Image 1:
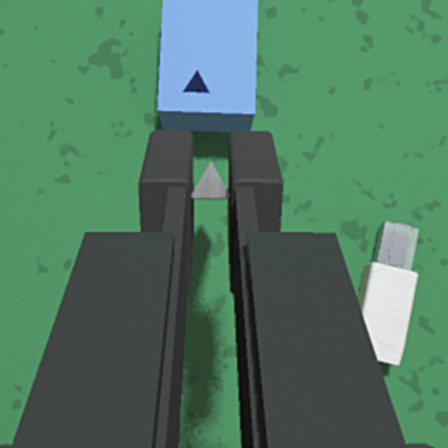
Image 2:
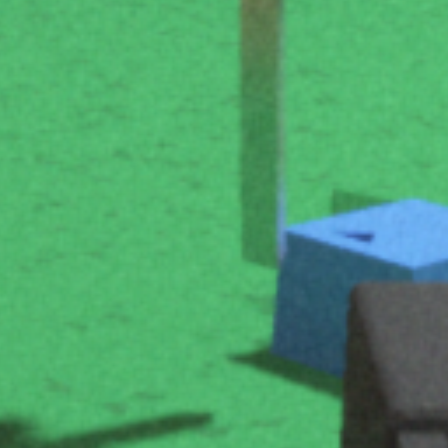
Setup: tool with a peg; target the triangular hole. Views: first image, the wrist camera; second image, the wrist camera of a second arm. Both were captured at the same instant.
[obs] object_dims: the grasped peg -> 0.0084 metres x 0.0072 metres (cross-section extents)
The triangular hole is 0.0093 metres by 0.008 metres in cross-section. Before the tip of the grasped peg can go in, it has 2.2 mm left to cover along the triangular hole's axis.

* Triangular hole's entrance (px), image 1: [196, 84]
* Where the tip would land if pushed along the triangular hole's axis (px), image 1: [210, 193]
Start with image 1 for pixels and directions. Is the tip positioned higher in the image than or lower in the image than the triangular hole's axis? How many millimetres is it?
Lower, 36 mm
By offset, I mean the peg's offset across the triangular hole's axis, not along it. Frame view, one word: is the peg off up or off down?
down
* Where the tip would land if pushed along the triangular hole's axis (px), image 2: [266, 273]
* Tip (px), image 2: [267, 261]
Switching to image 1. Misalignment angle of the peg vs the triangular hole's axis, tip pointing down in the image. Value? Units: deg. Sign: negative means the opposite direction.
-8
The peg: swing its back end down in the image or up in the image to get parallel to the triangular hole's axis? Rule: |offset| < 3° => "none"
Up
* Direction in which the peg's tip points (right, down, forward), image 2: [0.02, 0.89, 0.46]
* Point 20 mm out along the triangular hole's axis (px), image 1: [195, 63]
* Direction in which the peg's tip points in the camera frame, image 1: [-0.02, 0.03, 1.00]
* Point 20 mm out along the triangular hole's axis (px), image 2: [369, 136]
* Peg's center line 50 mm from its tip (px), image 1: [210, 188]
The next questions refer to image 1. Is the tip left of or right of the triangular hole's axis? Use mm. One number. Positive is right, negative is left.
+5
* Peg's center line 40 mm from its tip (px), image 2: [267, 41]
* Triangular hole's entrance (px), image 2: [359, 236]
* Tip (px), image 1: [210, 192]
